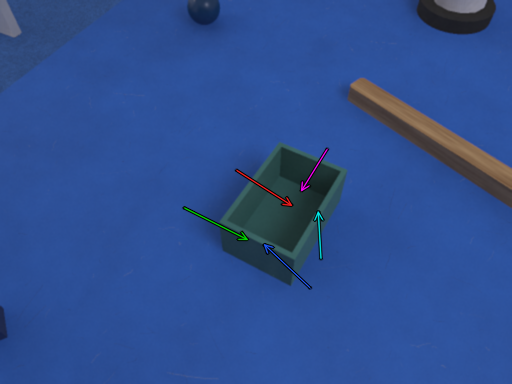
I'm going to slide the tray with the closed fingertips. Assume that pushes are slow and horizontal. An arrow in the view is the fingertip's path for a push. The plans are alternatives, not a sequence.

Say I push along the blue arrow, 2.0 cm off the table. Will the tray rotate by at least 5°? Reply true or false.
true

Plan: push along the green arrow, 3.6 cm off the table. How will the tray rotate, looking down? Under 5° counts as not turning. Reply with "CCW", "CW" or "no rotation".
CCW

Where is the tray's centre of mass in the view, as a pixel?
[284, 213]
